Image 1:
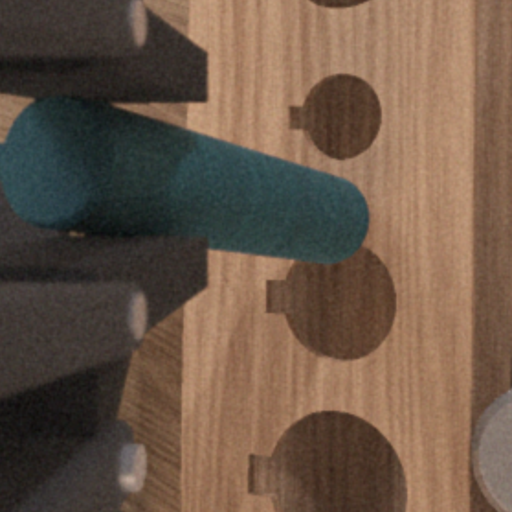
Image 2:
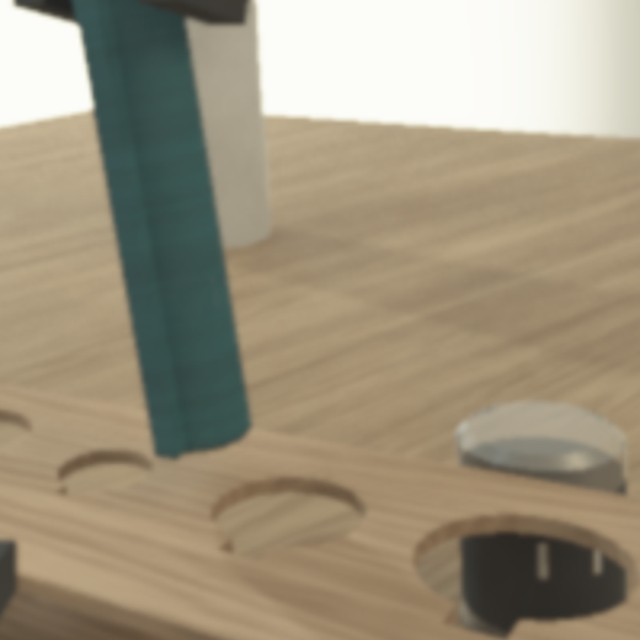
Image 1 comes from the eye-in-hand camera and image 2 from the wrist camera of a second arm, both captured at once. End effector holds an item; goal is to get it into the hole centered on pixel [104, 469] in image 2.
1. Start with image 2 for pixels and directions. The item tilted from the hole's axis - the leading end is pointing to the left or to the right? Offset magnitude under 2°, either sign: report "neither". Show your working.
Leading end at (202, 435)
50 mm back along its center line: (156, 165)
If it were straight, that would be at (178, 164)
The difference has a component of 21.4 px to the left
At about 5.83 px/mm, that's 21.4 / 5.83 = 3.7 mm
Its back end leans asin(3.7 / 50) = 4° that way, so its leading end points to the right
=> Right

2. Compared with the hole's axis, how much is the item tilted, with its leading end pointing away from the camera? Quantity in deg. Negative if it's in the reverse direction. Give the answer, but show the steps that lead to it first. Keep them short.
If it were straight, the item would be seen about 67° from end-on
It's seen about 69° from end-on
Its back end leans 69 - 67 = 2° further from the camera, so its leading end points nearer to the camera
=> -2

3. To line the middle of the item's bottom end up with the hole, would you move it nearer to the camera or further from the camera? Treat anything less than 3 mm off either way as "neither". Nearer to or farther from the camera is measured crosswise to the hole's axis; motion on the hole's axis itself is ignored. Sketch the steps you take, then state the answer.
Image 2: leading end at (202, 435), hole at (104, 469)
Image 1: leading end at (329, 220), hole at (340, 116)
Let g be the gap along the axis, d the offset away from image 2's camera, and s the offset to the right in image 2
s ≈ 18.9 mm
In image 2 it looks 4.1 mm out along the axis: 0.91 g + 0.41 d - 0.02 s = 4.1
In image 1 it looks -2.4 mm out along the axis: 0.37 g - 0.61 d - 0.7 s = -2.4
Solving: g = 10.1 mm, d = -11.6 mm
=> Further

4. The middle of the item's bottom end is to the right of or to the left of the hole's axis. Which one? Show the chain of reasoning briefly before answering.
Leading end at (202, 435), hole at (104, 469)
Gap along the axis ≈ 10.1 mm
Pushed straight in, it lands at (207, 487)
Its miss has a component of 100.2 px to the right
Scale that way ≈ 5.31 px/mm
Offset = 100.2 / 5.31 = 18.9 mm
=> Right

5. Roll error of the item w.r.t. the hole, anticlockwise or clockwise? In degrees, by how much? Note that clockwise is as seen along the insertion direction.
0°
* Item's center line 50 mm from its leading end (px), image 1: (215, 195)
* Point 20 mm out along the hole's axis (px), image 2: (94, 372)
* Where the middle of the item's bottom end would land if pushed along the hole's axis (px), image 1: (347, 219)

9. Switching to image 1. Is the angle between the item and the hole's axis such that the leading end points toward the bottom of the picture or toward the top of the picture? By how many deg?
Down, 5°

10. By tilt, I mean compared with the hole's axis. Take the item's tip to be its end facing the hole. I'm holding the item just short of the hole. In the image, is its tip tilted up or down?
Down
